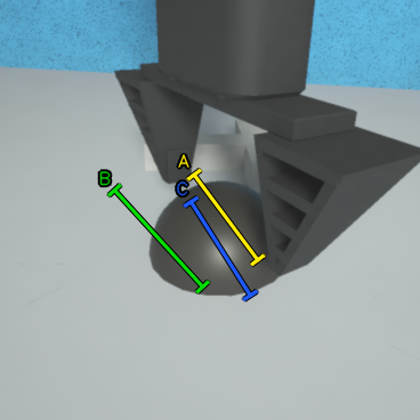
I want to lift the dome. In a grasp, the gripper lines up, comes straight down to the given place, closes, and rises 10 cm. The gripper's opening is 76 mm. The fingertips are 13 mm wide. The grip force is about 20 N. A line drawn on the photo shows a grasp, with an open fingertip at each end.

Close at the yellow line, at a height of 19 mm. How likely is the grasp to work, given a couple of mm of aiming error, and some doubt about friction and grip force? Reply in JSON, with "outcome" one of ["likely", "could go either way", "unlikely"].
{"outcome": "unlikely"}
